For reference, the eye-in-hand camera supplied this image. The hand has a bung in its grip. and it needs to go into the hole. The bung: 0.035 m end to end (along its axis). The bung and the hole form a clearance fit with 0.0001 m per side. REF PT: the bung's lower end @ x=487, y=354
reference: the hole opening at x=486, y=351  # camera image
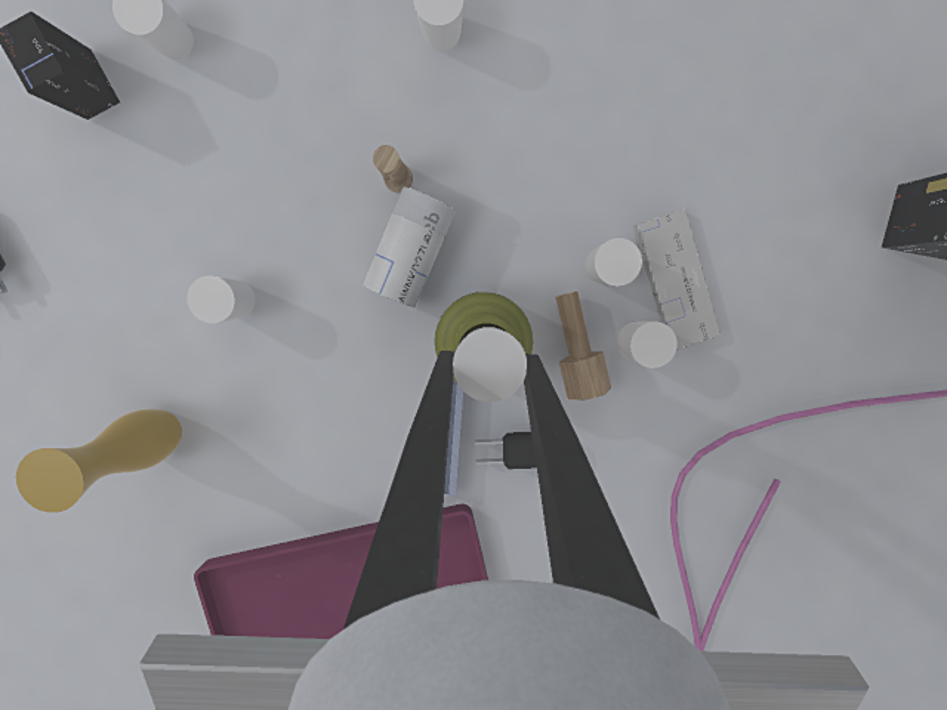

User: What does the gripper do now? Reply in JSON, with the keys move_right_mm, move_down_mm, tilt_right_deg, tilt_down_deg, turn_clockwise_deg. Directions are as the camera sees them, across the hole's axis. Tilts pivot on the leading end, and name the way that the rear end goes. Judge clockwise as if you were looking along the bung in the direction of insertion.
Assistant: {"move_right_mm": 0.0, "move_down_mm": -0.1, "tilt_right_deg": 0, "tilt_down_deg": 0, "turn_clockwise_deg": 0}
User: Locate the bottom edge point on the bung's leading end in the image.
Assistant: x=487, y=379
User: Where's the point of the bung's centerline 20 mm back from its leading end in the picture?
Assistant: x=488, y=360
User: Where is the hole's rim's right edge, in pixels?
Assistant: x=515, y=351
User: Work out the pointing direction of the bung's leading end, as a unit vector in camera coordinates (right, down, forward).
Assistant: [0.00, -0.12, 0.99]
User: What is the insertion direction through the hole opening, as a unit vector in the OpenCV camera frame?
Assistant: [-0.01, -0.12, 0.99]
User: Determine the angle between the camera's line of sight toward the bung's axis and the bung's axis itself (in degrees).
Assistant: 7°
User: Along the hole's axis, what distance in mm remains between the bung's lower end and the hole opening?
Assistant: Can't tell exactly when looking along the axis: about 0 to 18 mm. A side view would settle it.
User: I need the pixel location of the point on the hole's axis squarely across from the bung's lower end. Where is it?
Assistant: x=487, y=353
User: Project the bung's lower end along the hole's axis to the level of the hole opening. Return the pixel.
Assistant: x=486, y=352
